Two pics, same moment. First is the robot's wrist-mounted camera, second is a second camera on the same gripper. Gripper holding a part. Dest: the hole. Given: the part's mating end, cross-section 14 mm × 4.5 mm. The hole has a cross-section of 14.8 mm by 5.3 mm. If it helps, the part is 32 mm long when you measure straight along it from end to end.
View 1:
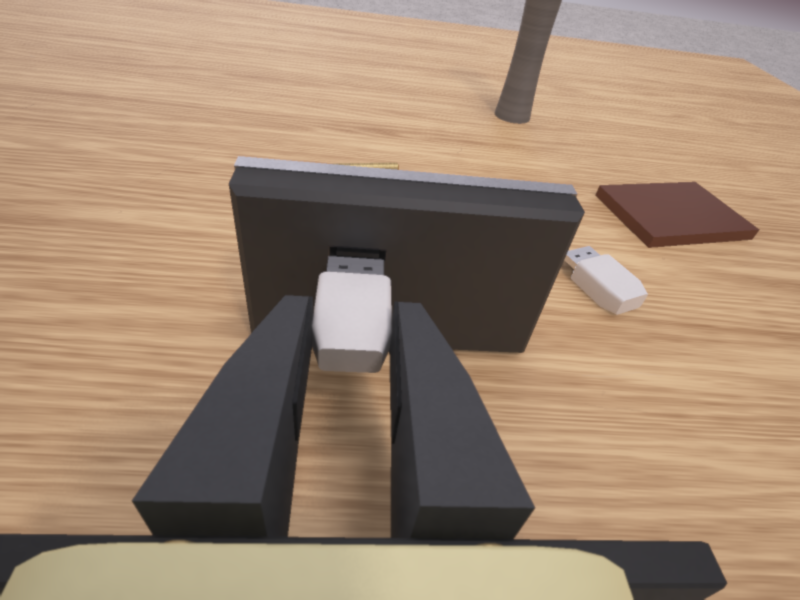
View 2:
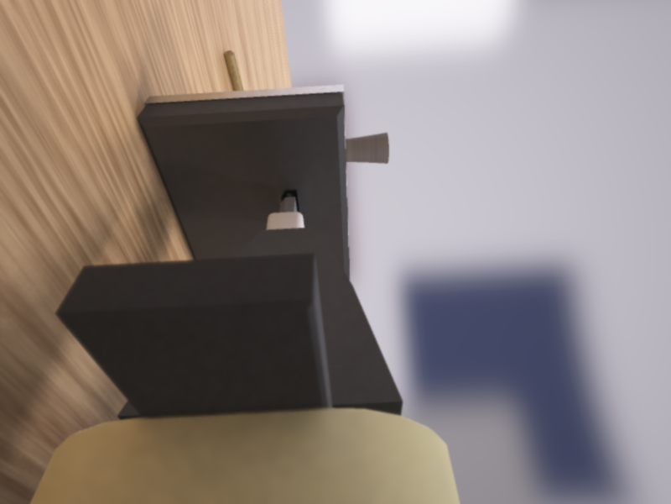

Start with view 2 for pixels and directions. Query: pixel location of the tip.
(290, 215)
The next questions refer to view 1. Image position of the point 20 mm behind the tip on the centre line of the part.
(352, 319)
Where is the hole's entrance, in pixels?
(357, 256)
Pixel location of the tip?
(355, 264)
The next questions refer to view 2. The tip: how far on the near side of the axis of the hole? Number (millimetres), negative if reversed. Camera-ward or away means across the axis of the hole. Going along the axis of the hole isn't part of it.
+0.3
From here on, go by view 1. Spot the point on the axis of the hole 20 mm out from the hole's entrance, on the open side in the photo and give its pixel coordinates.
(354, 309)
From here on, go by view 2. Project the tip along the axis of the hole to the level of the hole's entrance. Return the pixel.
(290, 209)
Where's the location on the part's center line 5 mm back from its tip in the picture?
(289, 226)
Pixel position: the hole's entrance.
(291, 210)
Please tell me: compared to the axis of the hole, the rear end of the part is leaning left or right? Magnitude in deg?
0°
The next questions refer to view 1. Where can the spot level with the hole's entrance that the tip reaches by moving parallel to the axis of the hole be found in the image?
(356, 256)
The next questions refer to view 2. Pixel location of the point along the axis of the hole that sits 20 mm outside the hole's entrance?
(287, 254)
